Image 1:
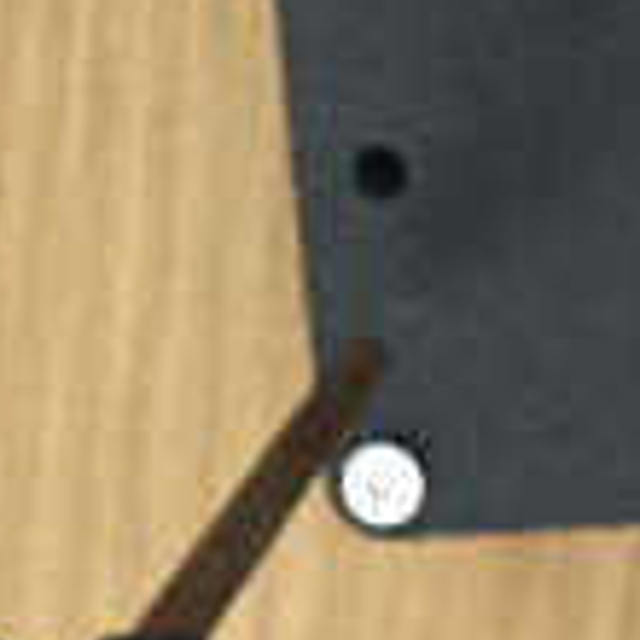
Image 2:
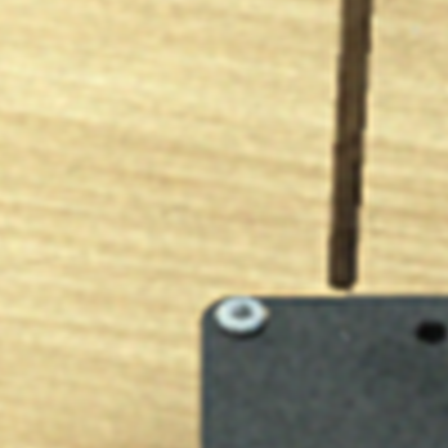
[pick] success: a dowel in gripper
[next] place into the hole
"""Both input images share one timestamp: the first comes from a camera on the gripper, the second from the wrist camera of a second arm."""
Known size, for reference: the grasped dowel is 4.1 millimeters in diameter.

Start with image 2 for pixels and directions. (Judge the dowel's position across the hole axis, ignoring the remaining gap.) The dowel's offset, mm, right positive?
-12 mm
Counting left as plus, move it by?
-12 mm
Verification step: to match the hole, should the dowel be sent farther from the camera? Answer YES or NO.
YES
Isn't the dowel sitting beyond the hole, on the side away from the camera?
No
